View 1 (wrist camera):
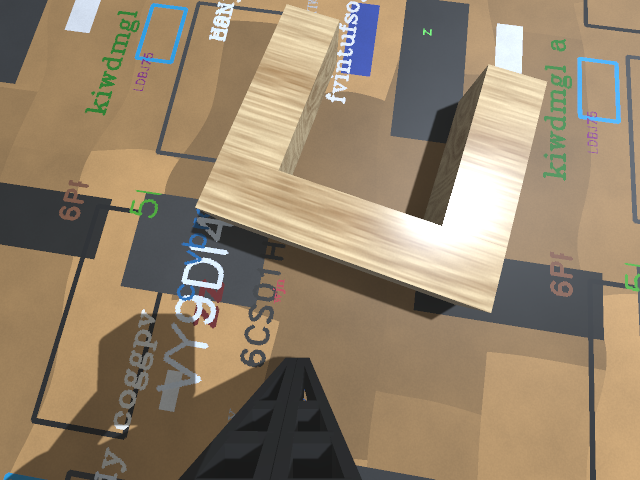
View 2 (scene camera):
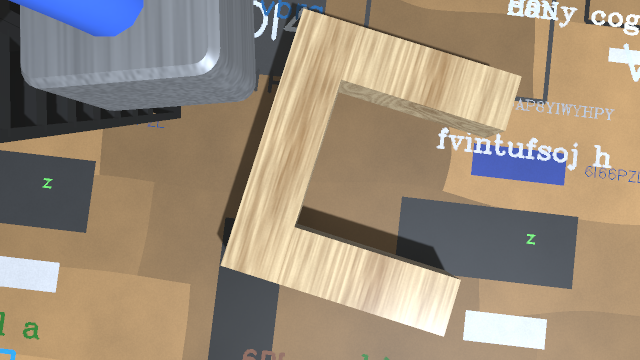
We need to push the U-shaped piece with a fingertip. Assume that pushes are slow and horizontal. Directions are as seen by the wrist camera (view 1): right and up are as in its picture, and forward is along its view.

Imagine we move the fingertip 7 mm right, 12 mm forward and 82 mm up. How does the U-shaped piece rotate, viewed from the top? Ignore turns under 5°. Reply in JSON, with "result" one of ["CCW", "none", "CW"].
{"result": "CW"}
